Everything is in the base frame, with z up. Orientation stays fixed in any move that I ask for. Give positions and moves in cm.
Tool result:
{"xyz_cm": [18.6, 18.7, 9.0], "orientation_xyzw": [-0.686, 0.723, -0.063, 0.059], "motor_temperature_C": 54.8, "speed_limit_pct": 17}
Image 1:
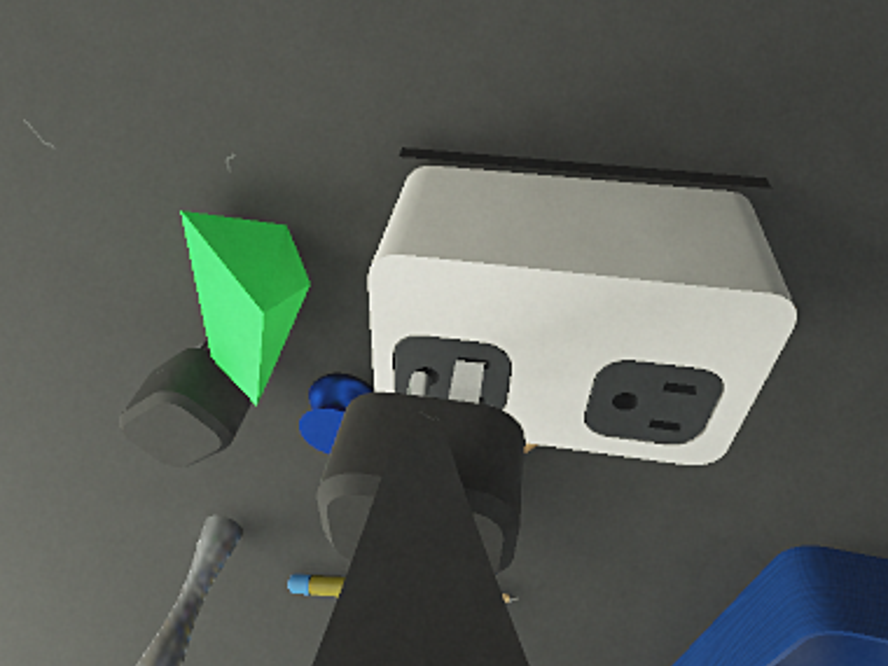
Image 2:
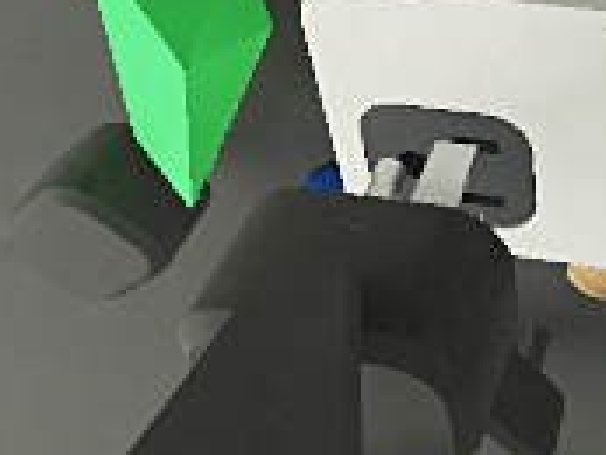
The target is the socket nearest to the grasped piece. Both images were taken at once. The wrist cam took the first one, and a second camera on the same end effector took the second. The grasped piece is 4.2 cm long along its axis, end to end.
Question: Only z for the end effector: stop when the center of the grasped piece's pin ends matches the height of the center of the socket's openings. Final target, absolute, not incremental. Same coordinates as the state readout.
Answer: [18.6, 18.7, 8.3]
